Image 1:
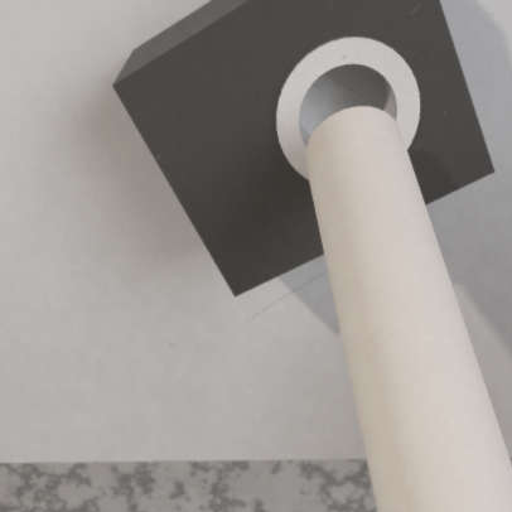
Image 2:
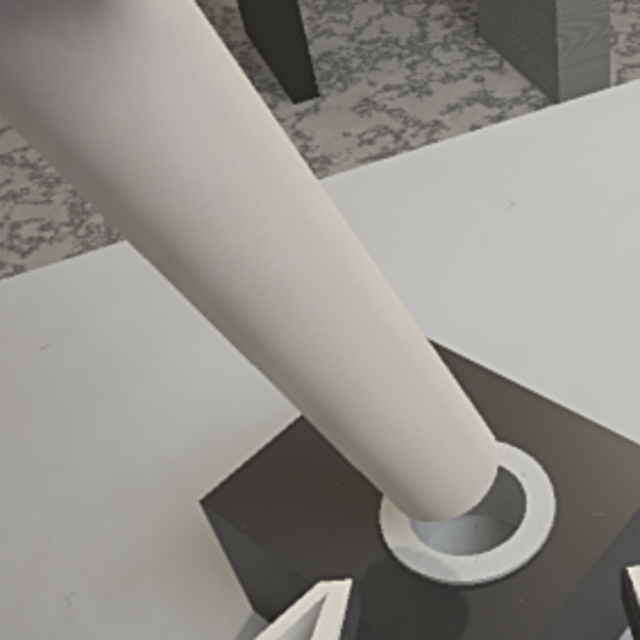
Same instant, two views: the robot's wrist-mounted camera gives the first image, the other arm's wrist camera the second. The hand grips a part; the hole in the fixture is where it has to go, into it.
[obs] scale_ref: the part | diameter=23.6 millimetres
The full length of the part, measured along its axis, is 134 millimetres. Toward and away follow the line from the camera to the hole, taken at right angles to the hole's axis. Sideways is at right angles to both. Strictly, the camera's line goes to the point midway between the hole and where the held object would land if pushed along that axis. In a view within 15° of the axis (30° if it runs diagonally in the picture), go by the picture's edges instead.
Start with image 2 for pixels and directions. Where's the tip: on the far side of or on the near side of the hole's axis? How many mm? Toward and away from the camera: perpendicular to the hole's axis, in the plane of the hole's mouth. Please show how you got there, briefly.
Image 2: tip at (441, 466), hole at (467, 505)
Image 1: tip at (353, 151), hole at (347, 117)
Let g be the gap along the axis, d the offset away from image 2's camera, and s the offset to the right in image 2
s ≈ -3.7 mm
In image 2 it looks 8.4 mm out along the axis: 0.61 g + 0.79 d + 0.01 s = 8.4
In image 1 it looks 7.7 mm out along the axis: 0.28 g - 0.61 d - 0.74 s = 7.7
Solving: g = 15.3 mm, d = -1.1 mm
So: 1.1 mm to the near side
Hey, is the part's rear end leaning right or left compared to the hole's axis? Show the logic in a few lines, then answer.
Tip at (441, 466)
50 mm back along its center line: (324, 326)
If it were straight, that would be at (404, 266)
The difference has a component of 87.2 px left
At about 6.46 px/mm, that's 87.2 / 6.46 = 13.5 mm
Its rear end leans asin(13.5 / 50) = 16° that way, so its tip points right
So: Left
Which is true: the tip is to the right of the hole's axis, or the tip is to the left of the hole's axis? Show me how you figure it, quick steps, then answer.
Tip at (441, 466), hole at (467, 505)
Gap along the axis ≈ 15.4 mm
Pushed straight in, it lands at (450, 513)
Its miss has a component of 17.8 px left
Scale that way ≈ 4.8 px/mm
Offset = 17.8 / 4.8 = 3.7 mm
So: Left
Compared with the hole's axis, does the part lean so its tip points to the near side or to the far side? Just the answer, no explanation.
Far side
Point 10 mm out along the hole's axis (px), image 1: (351, 128)
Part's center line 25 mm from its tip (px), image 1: (371, 217)
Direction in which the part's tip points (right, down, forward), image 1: [-0.06, -0.83, 0.56]
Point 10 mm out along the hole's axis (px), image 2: (462, 475)
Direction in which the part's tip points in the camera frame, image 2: [0.30, 0.51, 0.80]
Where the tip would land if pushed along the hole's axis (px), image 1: (347, 133)
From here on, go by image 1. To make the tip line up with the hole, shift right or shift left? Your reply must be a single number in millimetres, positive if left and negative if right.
-1.4
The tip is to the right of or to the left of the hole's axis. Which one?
Left
